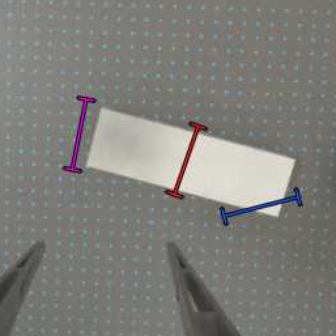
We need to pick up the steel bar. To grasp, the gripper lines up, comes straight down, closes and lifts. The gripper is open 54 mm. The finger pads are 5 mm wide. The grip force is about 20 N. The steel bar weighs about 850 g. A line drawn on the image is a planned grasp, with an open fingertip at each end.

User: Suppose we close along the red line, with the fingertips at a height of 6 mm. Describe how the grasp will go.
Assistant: It's held firmly, and lifts cleanly.
